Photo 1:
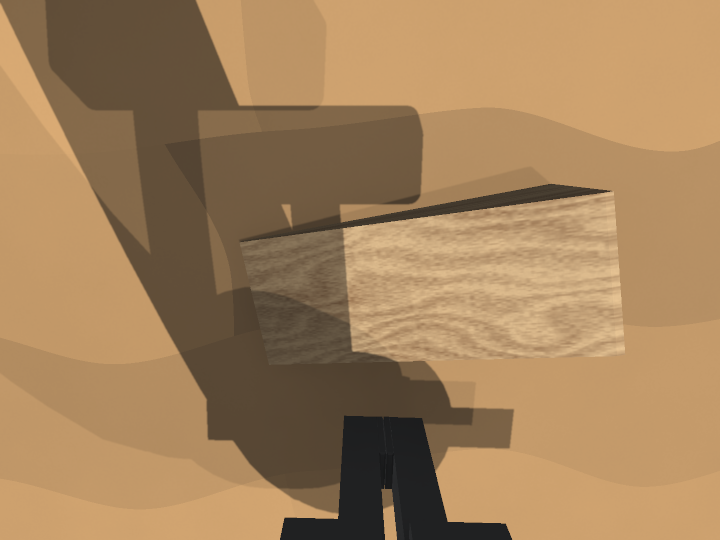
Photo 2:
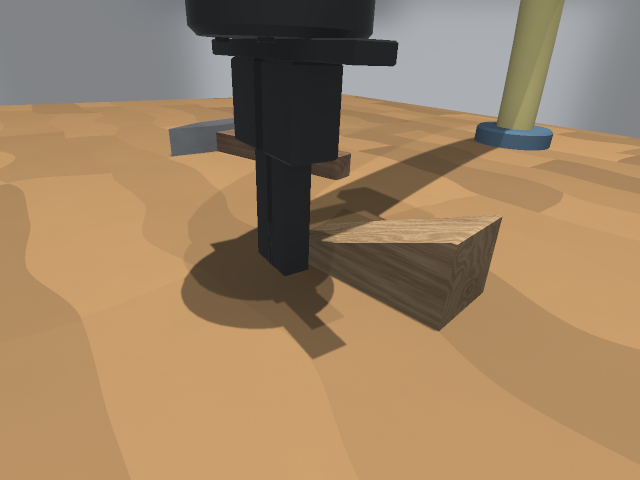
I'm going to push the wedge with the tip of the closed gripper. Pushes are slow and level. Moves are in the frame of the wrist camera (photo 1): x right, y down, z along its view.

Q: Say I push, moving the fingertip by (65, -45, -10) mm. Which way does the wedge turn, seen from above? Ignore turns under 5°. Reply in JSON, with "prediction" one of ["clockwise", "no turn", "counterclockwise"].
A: {"prediction": "counterclockwise"}
